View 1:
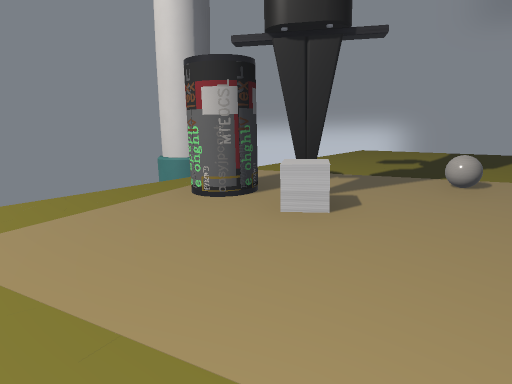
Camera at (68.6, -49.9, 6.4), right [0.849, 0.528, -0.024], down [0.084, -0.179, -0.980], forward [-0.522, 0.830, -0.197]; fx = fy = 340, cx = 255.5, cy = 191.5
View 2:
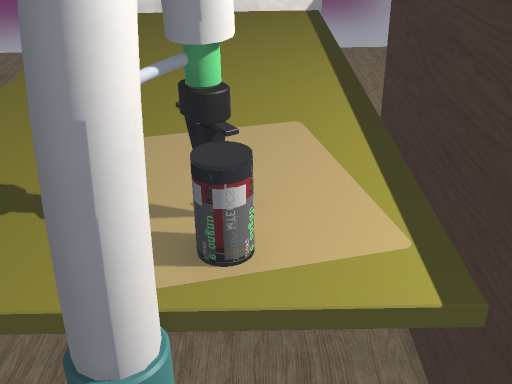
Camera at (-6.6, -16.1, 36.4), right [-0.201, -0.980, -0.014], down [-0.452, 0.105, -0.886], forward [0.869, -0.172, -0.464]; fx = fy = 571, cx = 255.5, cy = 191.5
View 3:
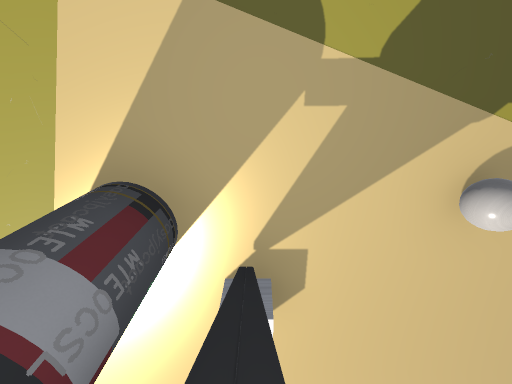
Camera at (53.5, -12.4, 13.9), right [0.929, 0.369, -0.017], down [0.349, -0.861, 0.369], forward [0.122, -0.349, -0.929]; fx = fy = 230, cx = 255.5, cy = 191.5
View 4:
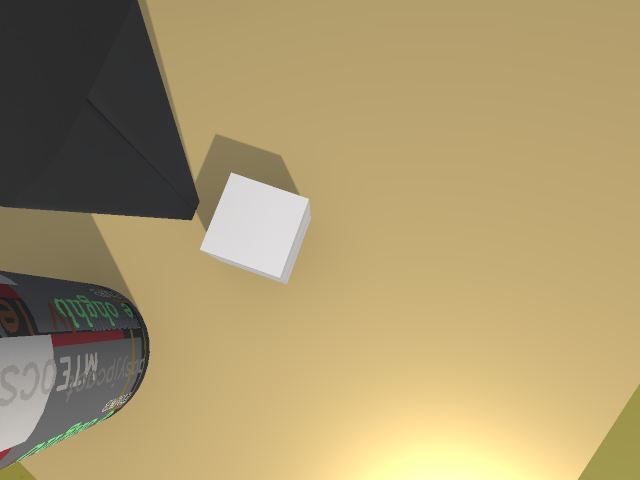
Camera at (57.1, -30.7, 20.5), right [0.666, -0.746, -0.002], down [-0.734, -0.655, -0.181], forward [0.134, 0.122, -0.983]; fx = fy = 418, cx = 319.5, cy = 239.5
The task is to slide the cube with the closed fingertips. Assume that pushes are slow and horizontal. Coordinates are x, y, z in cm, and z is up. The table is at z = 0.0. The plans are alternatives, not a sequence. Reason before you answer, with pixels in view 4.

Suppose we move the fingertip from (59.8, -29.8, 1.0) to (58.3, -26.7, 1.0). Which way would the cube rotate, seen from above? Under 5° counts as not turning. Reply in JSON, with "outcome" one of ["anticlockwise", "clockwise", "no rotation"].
Center of mass: (260, 232)
Path: (345, 260) to (276, 240)
The line of the push goes through the center of mass.
That leaves almost no lever to turn it.
Answer: {"outcome": "no rotation"}

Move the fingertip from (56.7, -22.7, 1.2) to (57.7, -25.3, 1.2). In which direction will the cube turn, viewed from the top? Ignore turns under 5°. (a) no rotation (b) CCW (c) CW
Center of mass: (260, 232)
Path: (190, 209) to (244, 228)
The line of the push goes through the center of mass.
That leaves almost no lever to turn it.
Answer: a
